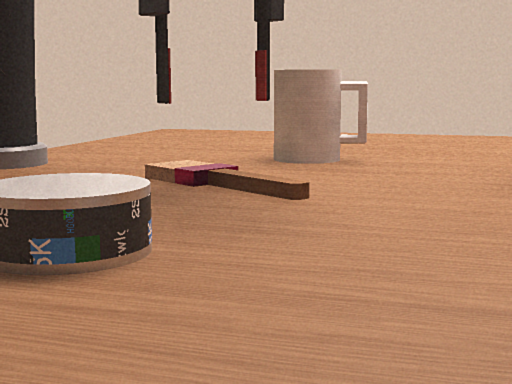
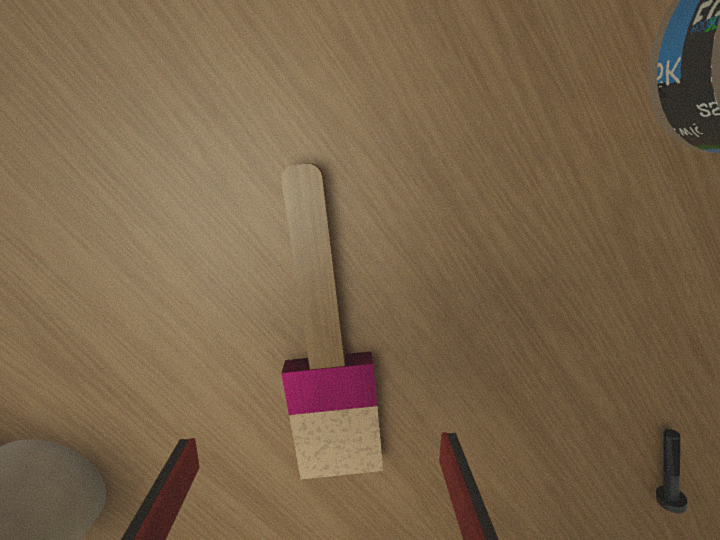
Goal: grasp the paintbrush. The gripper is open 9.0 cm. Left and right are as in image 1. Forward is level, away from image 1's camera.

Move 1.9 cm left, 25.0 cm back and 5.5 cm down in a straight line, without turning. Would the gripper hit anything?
Yes.
